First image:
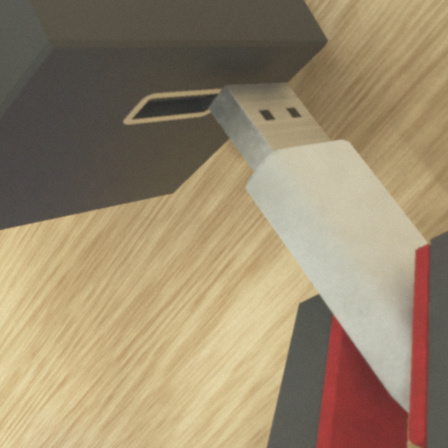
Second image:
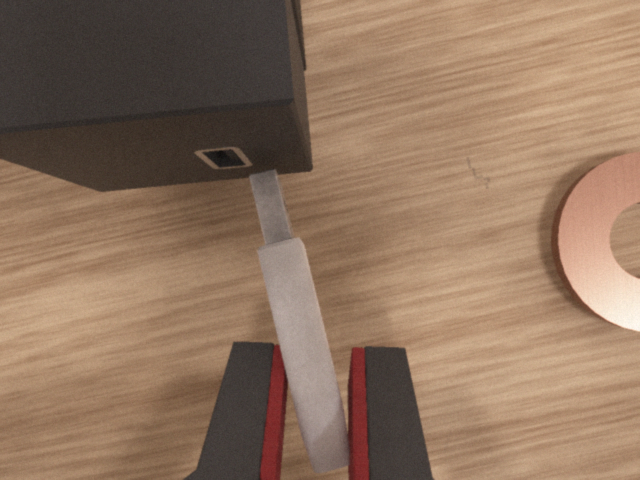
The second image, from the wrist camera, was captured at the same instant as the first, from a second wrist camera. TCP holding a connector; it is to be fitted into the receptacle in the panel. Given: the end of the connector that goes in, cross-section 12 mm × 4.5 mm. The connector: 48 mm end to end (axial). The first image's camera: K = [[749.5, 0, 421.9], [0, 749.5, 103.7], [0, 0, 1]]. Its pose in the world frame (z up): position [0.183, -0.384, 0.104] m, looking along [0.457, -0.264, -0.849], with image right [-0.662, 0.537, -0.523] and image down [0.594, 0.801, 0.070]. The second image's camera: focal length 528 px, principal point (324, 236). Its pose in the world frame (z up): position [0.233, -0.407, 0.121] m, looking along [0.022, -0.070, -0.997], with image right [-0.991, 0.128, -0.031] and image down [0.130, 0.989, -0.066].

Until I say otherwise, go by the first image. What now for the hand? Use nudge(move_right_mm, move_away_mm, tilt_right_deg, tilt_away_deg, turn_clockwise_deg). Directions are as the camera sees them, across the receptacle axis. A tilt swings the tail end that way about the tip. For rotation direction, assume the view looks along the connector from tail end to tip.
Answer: nudge(-8.5, -1.3, -6, 6, -2)
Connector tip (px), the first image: (248, 94)
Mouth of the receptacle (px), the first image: (179, 105)
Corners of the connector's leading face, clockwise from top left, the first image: (224, 83), (286, 81), (269, 103), (206, 107)
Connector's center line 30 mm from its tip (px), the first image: (380, 272)
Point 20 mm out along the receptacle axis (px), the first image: (248, 237)
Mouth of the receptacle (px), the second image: (225, 158)
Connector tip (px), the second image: (265, 177)
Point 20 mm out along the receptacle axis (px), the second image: (235, 282)
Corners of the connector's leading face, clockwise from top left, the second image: (248, 174), (275, 167), (280, 180), (257, 186)
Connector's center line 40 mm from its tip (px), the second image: (320, 405)
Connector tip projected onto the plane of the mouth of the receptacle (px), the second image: (264, 164)
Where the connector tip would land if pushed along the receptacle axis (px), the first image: (240, 79)
